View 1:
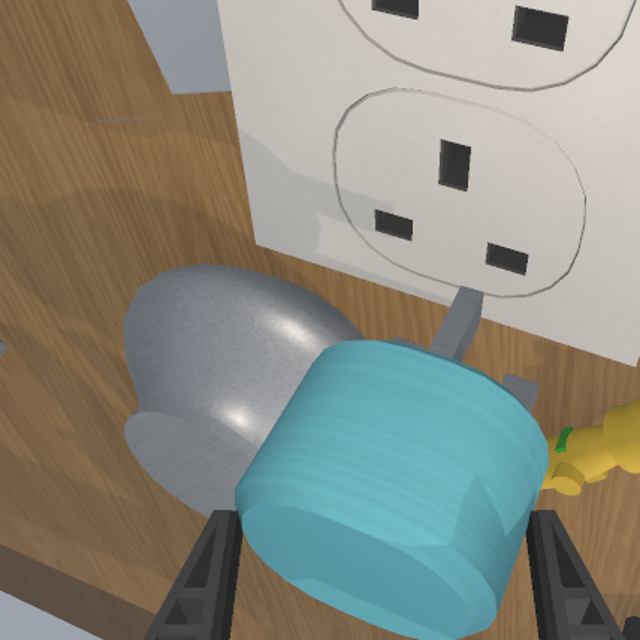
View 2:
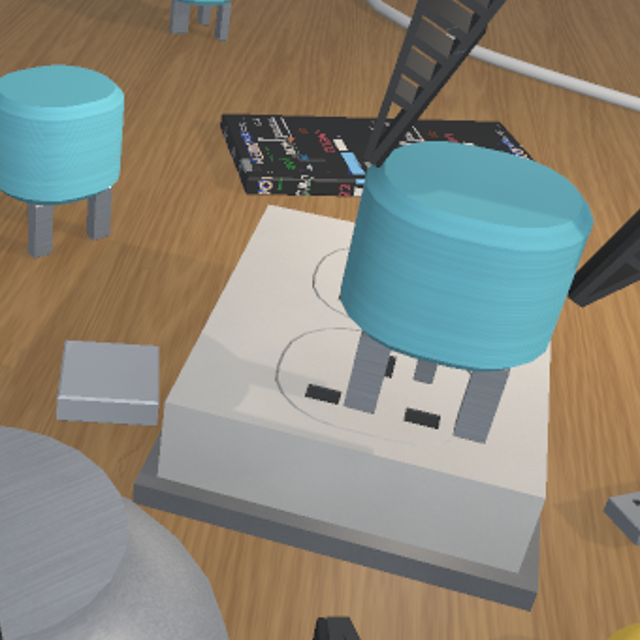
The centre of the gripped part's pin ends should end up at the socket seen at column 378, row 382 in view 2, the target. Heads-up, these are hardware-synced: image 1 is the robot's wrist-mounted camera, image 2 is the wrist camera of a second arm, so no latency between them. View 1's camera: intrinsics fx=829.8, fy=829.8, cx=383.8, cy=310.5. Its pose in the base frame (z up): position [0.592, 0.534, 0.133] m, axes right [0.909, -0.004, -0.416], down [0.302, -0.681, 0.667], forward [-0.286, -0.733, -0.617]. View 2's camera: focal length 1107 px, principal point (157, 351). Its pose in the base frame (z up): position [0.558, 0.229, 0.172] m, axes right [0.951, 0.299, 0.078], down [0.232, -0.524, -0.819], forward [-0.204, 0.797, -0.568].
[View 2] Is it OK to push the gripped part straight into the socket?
No. Move the gripped part 9.1 mm left and 17.6 mm to the far side. Then guide it straight in.

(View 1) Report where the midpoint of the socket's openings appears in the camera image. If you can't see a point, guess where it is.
(451, 201)

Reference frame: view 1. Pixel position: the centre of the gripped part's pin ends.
(468, 331)

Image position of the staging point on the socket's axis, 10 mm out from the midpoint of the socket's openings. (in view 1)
(429, 236)

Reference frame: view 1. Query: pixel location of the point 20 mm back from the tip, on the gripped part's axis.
(427, 418)

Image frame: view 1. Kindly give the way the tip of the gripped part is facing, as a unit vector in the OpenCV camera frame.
[0.40, -0.69, 0.60]

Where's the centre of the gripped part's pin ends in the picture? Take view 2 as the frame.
(419, 393)

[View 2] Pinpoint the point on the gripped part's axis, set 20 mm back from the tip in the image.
(443, 313)

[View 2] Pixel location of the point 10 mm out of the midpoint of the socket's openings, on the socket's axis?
(386, 346)

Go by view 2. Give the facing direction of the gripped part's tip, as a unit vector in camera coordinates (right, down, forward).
[-0.09, 0.80, 0.59]

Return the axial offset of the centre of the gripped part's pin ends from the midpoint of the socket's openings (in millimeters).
11.8

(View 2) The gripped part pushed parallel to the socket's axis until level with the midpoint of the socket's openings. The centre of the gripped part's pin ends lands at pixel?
(408, 437)

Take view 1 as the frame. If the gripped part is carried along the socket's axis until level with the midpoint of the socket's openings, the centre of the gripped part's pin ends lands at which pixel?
(491, 287)
